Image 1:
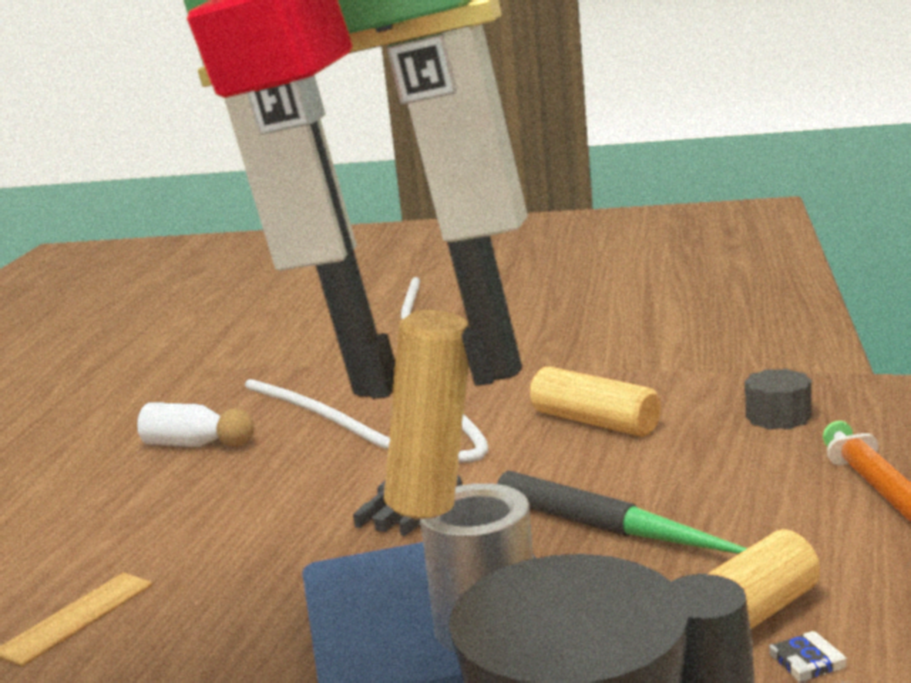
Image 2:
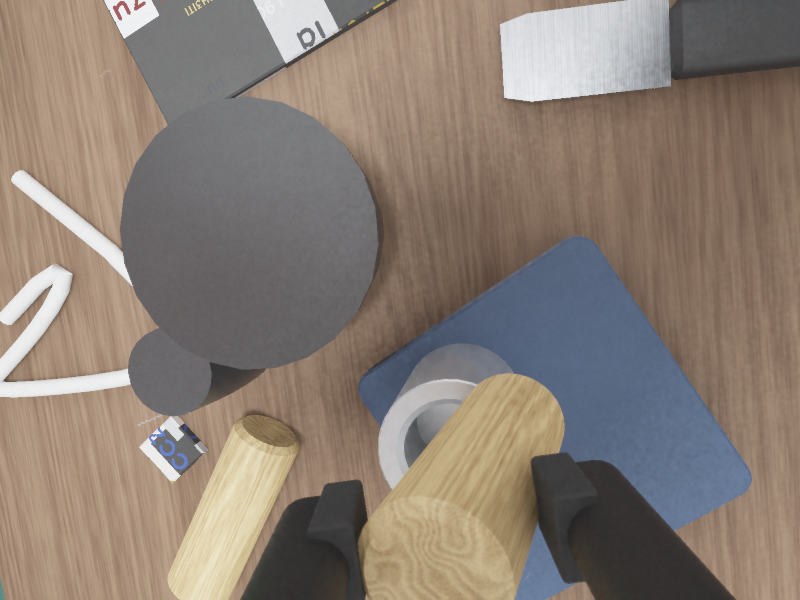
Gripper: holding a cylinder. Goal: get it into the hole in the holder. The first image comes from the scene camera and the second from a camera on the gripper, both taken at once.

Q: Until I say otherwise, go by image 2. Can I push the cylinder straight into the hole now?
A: No. Swing the cylinder's rear end 11° to the right and 4° toward the viewer, pivoting on its tip. Move the cylinder 13.8 mm to the left and 11.7 mm away from the viewer. Then guide it straight in.
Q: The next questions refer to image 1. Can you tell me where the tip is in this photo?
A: (418, 504)
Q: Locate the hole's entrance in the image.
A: (473, 507)
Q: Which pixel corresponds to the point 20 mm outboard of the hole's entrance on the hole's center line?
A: (467, 452)
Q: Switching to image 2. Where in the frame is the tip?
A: (514, 419)
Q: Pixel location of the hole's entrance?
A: (450, 452)
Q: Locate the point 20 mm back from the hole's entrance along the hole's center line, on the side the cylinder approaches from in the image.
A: (443, 486)
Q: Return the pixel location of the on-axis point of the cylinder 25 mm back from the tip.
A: (490, 463)
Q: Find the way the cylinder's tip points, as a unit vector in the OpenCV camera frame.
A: [0.35, -0.17, 0.92]
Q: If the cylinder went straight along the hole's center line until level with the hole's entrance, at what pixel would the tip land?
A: (513, 413)
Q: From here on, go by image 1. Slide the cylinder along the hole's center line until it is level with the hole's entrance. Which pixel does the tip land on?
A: (420, 517)
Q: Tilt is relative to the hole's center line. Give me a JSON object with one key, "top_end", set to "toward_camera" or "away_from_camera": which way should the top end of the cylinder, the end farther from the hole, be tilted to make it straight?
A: {"top_end": "away_from_camera"}
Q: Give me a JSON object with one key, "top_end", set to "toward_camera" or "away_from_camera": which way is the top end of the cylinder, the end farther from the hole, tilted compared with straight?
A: {"top_end": "toward_camera"}
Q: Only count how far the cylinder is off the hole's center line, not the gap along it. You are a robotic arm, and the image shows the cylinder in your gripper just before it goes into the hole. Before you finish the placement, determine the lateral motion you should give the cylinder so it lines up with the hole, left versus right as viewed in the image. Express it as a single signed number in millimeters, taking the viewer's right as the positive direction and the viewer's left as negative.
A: +18.0 mm
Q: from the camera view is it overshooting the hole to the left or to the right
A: to the left
